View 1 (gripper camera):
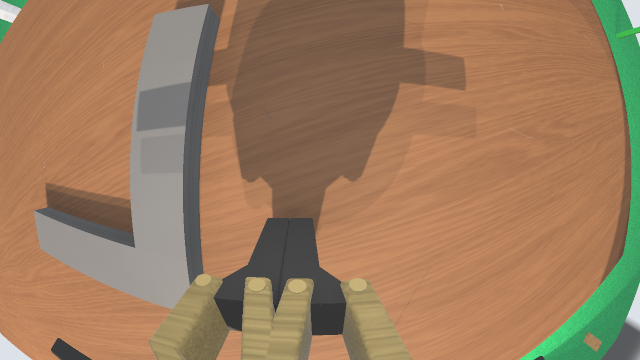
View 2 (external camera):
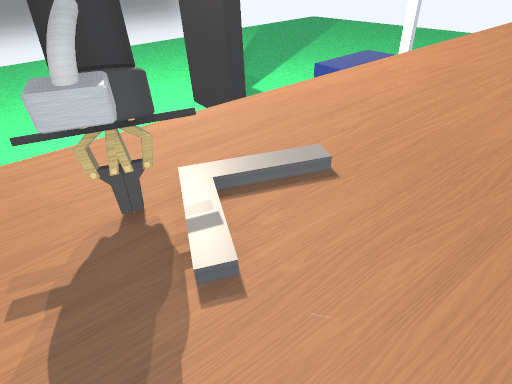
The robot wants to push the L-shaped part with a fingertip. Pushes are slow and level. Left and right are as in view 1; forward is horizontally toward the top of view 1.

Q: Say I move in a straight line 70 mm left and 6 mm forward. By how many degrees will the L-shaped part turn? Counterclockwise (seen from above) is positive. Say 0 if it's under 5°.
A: 0
